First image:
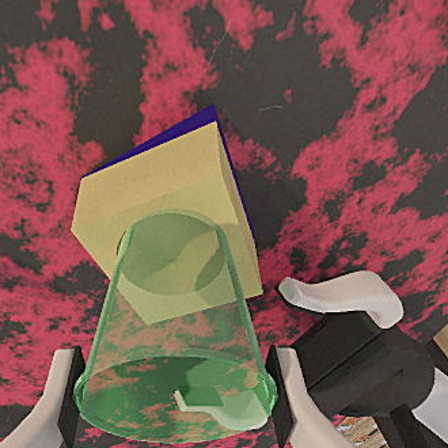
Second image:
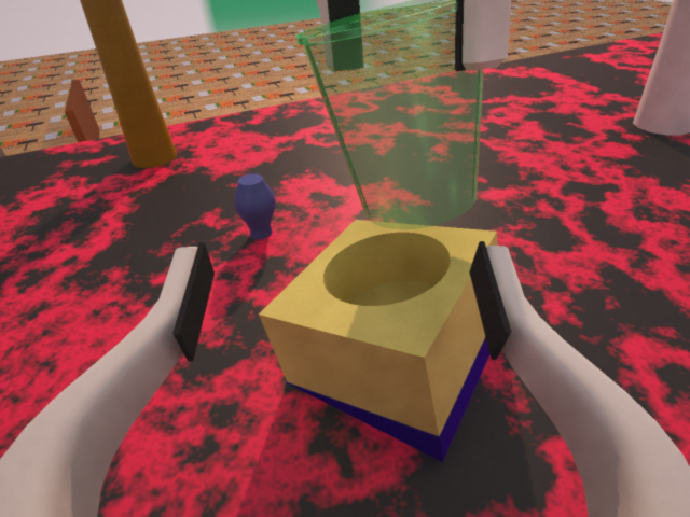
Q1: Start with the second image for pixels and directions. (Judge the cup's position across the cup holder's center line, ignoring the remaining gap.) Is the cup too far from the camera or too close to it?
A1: Too far from the camera, by 10.3 mm.
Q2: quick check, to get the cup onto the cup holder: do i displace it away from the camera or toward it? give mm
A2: toward the camera, 10.3 mm
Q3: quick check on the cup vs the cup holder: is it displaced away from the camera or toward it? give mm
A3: away from the camera, 10.3 mm
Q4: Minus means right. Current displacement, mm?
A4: -17.0 mm
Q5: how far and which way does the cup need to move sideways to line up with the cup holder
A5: 17.0 mm left
